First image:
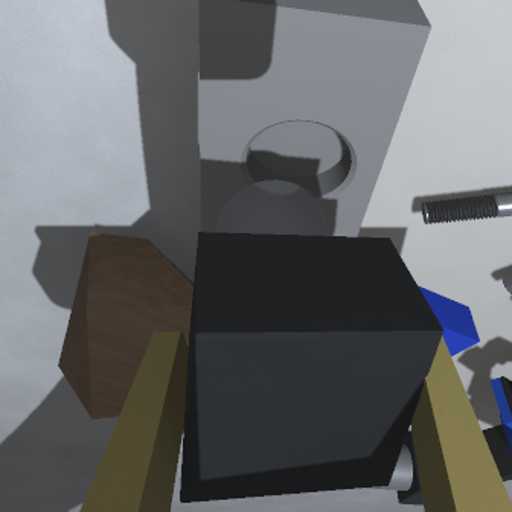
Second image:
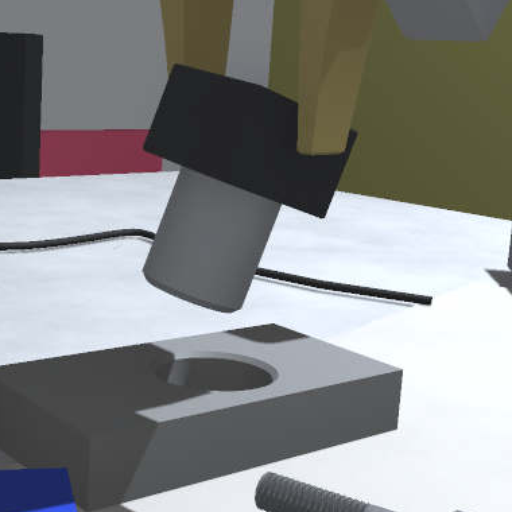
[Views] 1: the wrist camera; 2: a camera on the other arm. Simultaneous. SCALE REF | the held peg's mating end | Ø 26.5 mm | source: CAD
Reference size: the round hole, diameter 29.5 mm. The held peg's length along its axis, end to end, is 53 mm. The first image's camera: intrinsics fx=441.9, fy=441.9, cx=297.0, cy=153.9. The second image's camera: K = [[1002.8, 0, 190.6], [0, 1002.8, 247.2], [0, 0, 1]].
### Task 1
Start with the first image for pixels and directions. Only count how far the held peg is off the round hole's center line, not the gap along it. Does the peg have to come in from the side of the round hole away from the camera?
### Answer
Yes
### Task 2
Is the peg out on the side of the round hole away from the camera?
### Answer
Yes
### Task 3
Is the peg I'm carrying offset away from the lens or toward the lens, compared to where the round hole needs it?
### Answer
It's offset away from the lens.
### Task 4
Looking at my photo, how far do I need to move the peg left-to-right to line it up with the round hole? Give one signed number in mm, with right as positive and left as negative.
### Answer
+7 mm
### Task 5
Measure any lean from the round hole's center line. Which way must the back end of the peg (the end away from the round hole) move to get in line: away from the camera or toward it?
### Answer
Away from the camera
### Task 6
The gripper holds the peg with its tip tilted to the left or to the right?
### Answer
The tip is tilted to the left.
